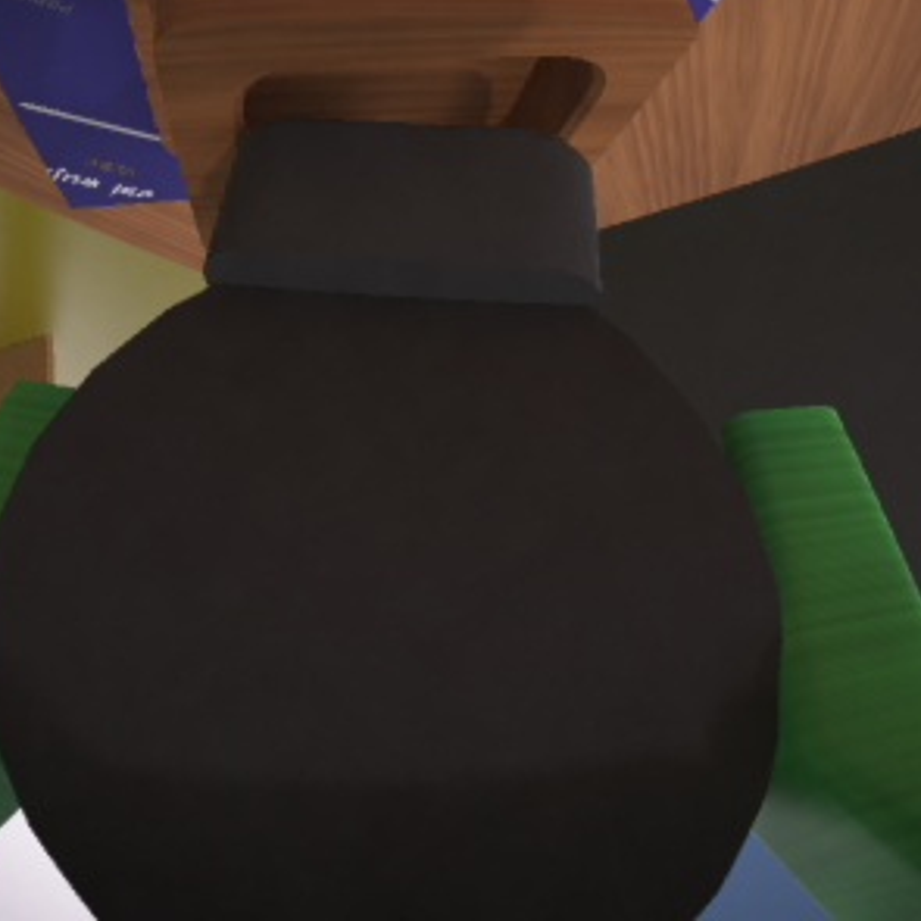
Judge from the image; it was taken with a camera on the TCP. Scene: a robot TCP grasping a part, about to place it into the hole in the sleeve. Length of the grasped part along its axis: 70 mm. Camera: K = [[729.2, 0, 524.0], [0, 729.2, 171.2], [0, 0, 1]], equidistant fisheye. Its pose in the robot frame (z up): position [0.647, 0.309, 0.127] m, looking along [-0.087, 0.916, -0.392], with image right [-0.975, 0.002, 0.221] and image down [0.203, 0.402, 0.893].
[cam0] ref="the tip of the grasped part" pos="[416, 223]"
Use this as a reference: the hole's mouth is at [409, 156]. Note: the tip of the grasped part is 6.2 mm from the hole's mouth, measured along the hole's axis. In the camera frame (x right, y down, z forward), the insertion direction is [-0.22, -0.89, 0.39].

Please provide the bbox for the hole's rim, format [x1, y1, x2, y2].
[240, 61, 616, 230]
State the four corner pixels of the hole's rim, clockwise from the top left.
[240, 73], [616, 61], [515, 207], [254, 230]
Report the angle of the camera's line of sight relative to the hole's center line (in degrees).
64 degrees
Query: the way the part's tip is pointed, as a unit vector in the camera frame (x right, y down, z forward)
[0.00, -0.79, 0.61]
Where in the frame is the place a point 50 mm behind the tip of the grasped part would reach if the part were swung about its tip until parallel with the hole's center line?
[527, 726]
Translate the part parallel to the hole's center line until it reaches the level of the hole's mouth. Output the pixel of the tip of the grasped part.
[406, 167]
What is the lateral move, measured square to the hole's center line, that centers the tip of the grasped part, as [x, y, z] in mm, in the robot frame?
[-0.7, -2.3, 0.0]
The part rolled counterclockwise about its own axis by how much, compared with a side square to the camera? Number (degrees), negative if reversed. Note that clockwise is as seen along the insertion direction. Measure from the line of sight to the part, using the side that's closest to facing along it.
5
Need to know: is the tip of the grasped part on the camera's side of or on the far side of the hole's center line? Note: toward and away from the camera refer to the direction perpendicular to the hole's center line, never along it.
Far side
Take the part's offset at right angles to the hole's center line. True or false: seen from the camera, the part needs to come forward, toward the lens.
True
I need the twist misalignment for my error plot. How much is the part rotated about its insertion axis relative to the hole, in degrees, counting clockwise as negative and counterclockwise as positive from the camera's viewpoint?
11°
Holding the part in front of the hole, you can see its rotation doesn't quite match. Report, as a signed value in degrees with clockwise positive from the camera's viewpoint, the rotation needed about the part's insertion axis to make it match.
+11 degrees
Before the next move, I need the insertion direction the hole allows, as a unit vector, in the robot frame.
[0.00, 0.00, -1.00]
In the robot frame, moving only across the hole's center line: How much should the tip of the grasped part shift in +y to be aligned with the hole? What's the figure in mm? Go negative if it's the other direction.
-2.3
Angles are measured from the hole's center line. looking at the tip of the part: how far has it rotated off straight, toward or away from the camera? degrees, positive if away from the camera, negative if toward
+13°
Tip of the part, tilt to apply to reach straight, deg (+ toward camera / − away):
13°
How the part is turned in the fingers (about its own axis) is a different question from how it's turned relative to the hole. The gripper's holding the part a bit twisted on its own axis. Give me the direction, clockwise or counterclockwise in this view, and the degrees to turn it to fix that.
Counterclockwise, 5°
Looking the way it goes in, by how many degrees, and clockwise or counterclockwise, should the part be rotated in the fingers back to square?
It should be rotated 5° counterclockwise back to square.
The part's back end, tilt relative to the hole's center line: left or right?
Left
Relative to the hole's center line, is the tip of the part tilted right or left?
Right
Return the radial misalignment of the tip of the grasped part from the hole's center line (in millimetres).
2.4 mm
